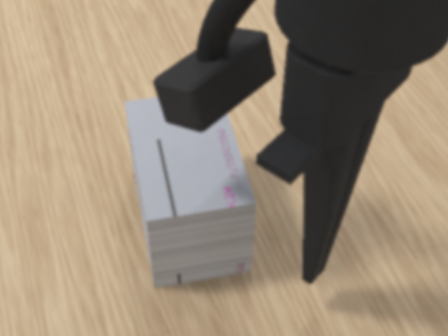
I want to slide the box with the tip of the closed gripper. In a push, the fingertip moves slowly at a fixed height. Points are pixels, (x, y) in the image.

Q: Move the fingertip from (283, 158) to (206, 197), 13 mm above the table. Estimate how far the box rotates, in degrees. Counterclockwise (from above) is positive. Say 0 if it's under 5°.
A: 0
